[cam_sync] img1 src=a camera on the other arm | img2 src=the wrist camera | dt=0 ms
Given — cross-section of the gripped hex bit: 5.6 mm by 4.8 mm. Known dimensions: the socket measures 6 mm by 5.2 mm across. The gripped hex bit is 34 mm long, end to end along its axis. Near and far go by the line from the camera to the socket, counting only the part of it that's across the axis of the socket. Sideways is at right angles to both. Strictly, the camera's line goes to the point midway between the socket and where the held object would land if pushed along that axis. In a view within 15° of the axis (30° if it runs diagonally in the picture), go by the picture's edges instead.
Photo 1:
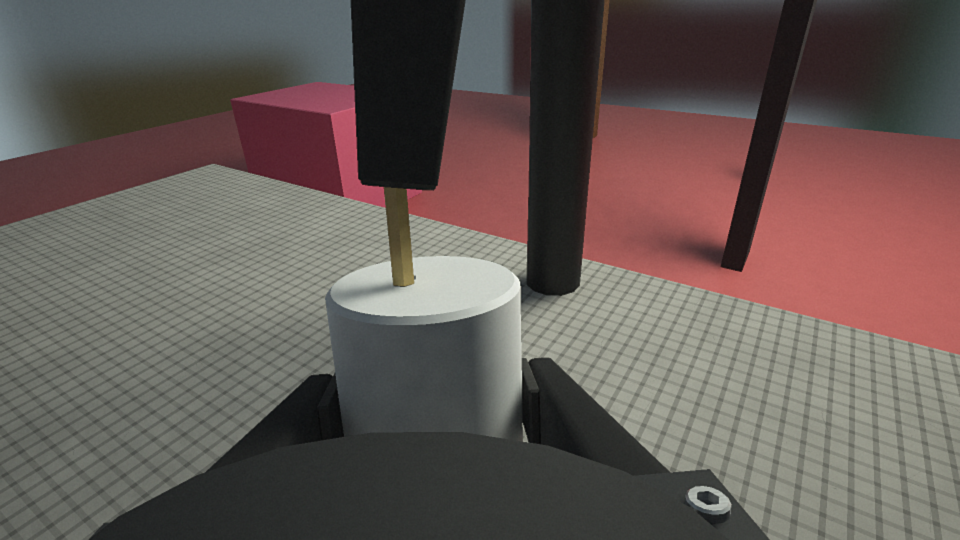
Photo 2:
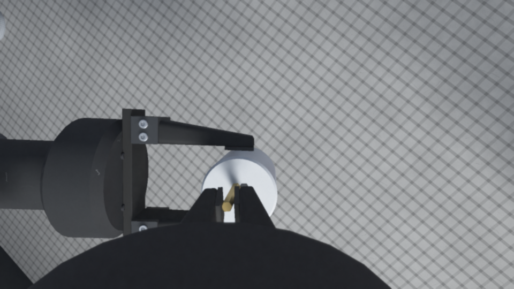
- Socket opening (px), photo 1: (405, 278)
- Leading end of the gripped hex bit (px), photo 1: (403, 283)
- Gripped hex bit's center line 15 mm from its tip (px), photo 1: (397, 219)
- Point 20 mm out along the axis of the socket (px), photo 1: (397, 194)
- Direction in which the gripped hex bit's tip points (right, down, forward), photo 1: [0.04, 0.95, 0.30]
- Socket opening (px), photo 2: (244, 187)
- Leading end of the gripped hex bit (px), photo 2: (236, 187)
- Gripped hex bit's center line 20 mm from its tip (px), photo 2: (231, 197)
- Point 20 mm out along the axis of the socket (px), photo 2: (240, 198)
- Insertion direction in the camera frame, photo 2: [0.05, -0.11, 0.99]
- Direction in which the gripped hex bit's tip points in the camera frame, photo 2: [0.05, -0.11, 0.99]
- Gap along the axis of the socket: 0 mm
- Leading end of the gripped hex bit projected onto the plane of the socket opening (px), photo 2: (236, 187)
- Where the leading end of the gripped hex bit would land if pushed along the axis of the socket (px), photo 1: (403, 284)

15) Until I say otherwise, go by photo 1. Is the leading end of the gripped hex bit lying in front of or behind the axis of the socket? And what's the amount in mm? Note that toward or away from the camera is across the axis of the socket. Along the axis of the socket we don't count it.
5 mm in front

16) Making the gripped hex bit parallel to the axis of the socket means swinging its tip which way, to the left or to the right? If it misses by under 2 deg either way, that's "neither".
neither

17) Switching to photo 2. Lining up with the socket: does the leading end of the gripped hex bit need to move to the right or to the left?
Right

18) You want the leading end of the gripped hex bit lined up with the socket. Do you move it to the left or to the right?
Right
